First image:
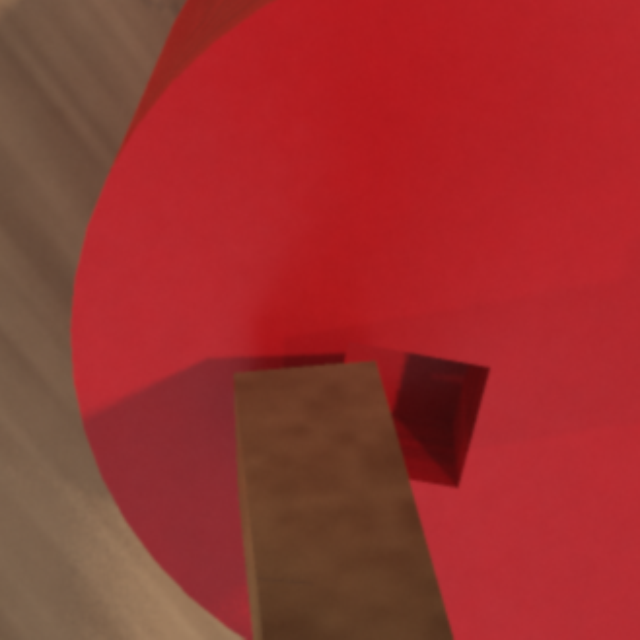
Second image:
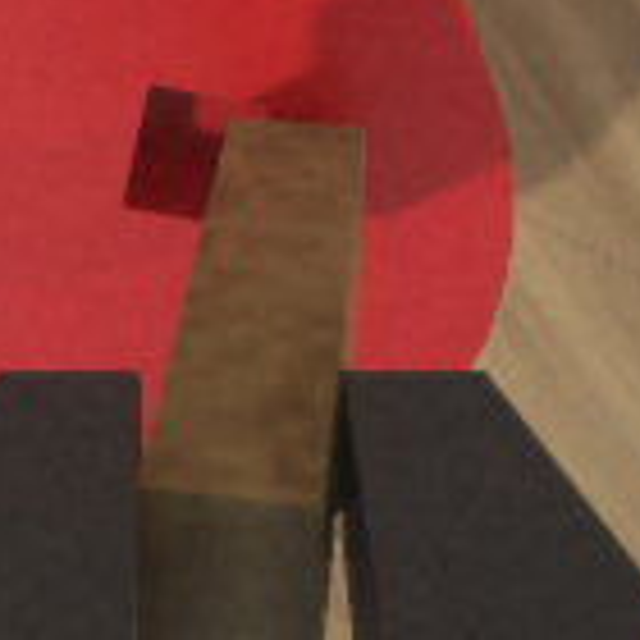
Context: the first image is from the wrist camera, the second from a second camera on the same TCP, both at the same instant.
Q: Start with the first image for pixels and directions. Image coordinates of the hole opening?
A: (404,416)
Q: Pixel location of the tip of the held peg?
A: (306,427)
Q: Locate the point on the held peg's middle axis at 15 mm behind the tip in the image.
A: (343,628)
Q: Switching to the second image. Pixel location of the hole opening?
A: (202,158)
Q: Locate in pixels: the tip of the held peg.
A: (297,184)
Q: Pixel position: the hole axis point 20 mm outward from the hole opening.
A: (208,386)
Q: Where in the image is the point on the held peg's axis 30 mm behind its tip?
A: (231,566)
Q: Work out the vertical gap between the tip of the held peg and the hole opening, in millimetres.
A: 1.9 mm
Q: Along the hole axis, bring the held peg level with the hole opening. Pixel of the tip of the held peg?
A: (294,167)
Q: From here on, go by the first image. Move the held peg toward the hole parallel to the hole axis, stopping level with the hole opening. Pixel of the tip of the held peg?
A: (307,408)
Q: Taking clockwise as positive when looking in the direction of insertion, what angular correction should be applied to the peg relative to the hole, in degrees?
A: 12°
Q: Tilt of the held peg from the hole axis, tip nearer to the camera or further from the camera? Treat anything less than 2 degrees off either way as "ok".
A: ok
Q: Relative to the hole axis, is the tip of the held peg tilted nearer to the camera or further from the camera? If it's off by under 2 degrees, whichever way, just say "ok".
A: ok
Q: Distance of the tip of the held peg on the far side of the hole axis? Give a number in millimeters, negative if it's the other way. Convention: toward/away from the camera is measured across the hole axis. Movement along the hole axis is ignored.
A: -0.4
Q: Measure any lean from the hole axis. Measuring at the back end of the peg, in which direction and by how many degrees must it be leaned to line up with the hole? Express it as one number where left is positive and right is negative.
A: +9°
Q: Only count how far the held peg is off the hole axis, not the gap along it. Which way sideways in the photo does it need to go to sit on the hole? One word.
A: right
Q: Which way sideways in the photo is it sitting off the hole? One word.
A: left
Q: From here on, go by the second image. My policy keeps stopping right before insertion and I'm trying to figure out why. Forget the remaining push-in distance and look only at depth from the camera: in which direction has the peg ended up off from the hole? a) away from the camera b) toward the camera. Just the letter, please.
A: a
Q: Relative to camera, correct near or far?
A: Near
